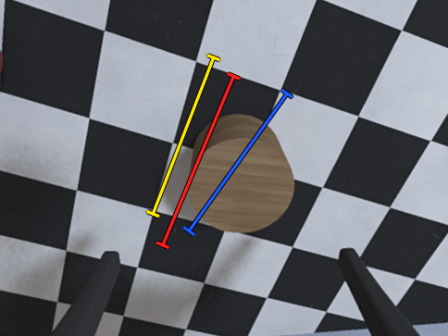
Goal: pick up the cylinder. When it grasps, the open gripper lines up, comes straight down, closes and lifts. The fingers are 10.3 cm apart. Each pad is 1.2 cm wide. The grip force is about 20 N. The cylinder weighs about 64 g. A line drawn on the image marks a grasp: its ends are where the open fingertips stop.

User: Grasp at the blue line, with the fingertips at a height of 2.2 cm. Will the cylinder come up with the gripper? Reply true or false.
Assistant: true
